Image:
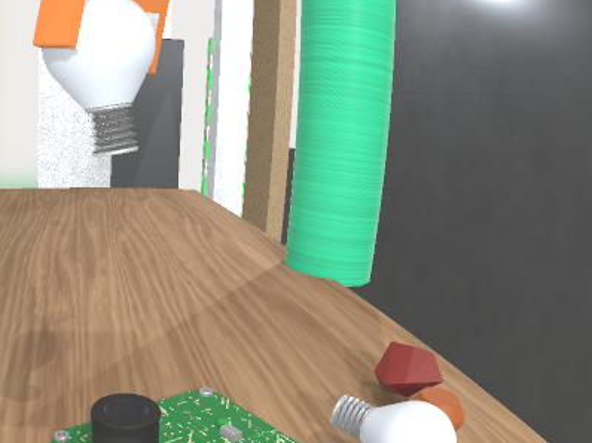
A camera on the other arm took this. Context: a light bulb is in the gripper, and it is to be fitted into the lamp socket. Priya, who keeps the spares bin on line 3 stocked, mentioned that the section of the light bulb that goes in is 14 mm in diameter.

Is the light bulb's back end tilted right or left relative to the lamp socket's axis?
left

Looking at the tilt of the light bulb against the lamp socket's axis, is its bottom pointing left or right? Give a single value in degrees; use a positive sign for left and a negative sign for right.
-10.1

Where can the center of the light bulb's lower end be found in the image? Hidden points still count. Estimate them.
(115, 152)

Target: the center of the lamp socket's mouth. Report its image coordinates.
(125, 409)

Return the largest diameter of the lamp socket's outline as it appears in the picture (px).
44 px

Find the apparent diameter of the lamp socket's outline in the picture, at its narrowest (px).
22 px

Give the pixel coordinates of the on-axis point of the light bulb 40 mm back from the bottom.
(94, 19)

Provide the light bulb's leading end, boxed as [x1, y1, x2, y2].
[92, 149, 138, 157]

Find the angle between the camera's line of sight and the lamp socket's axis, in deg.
59.9 degrees

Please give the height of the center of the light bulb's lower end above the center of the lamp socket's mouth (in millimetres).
84.4 mm

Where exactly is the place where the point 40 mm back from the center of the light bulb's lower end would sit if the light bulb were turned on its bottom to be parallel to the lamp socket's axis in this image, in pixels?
(119, 18)

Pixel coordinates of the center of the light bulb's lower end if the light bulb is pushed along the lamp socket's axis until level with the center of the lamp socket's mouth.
(111, 410)
